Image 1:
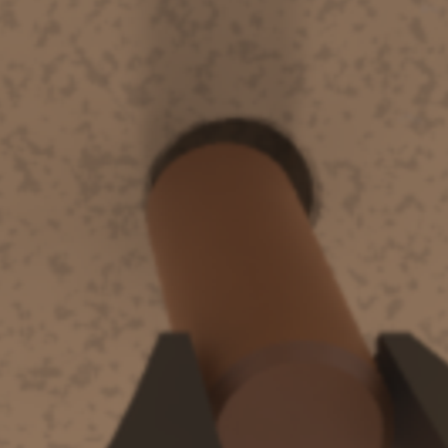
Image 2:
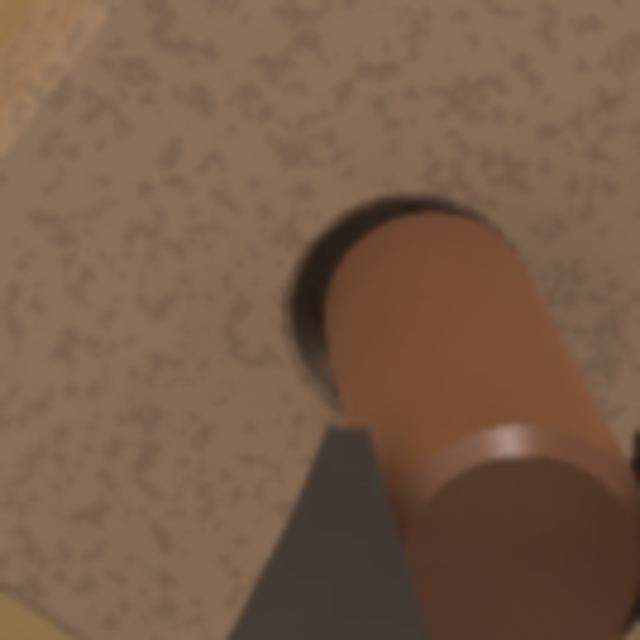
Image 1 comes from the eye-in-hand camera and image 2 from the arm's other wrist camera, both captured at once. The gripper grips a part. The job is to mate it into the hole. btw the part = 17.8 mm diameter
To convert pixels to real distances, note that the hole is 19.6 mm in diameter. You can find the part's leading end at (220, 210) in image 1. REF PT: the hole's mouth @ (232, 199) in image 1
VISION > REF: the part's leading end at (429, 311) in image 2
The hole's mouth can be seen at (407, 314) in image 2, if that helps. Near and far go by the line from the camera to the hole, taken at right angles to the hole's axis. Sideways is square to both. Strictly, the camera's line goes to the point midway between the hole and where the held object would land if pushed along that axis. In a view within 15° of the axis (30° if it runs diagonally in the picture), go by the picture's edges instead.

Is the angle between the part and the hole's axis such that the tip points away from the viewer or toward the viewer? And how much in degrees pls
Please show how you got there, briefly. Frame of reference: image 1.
If it were straight, the part would be seen about 20° from end-on
It's seen about 23° from end-on
Its tail end leans 23 - 20 = 3° away from the viewer, so its tip points toward the viewer
Answer: toward, 3°

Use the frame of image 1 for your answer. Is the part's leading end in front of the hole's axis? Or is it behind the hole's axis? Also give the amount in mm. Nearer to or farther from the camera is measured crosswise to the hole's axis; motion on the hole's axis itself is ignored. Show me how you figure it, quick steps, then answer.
Image 1: tip at (220, 210), hole at (232, 199)
Image 2: tip at (429, 311), hole at (407, 314)
Let g be the gap along the axis, d the offset away from image 1's camera, and s the offset to the right in image 1
s ≈ -1.8 mm
In image 1 it looks 0.7 mm out along the axis: 0.34 g + 0.94 d + 0.01 s = 0.7
In image 2 it looks 0.3 mm out along the axis: 0.34 g - 0.94 d + 0.03 s = 0.3
Solving: g = 1.6 mm, d = 0.2 mm
Answer: behind, 0.2 mm

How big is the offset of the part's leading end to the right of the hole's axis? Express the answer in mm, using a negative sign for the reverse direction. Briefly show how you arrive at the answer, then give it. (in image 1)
Tip at (220, 210), hole at (232, 199)
Gap along the axis ≈ 1.7 mm
Pushed straight in, it lands at (218, 205)
Its miss has a component of 15.5 px to the left
Scale that way ≈ 8.43 px/mm
Offset = 15.5 / 8.43 = 1.8 mm
Answer: -1.8
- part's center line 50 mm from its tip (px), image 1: (288, 408)
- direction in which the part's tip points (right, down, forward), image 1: [-0.02, -0.33, 0.94]
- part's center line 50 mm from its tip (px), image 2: (509, 534)
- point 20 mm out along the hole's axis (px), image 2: (435, 399)
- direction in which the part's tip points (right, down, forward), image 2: [0.02, -0.24, 0.97]
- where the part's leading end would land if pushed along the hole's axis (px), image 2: (427, 304)
